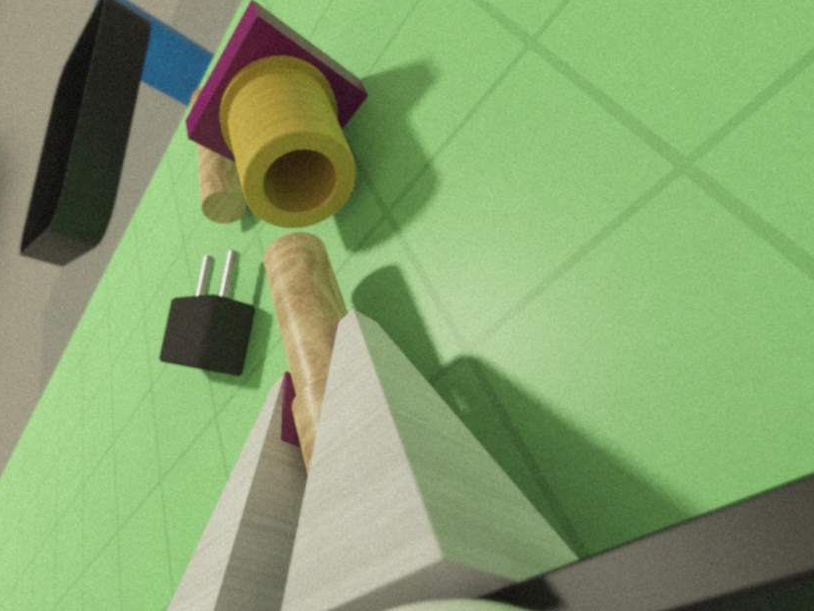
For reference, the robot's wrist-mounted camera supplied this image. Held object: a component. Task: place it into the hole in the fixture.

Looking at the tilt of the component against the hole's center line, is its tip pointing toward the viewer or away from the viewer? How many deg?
away, 0.1°

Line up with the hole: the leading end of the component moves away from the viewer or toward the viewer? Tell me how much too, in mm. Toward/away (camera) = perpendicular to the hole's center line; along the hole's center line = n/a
toward, 8 mm

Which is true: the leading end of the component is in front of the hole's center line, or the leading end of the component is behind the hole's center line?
behind

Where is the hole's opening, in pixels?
(300, 184)

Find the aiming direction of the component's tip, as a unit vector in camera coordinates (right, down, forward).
[-0.25, -0.81, 0.53]

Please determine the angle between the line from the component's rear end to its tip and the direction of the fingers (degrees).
15.7°

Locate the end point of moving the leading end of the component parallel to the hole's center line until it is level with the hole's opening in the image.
(283, 215)

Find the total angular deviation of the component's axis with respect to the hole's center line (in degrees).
0.5°
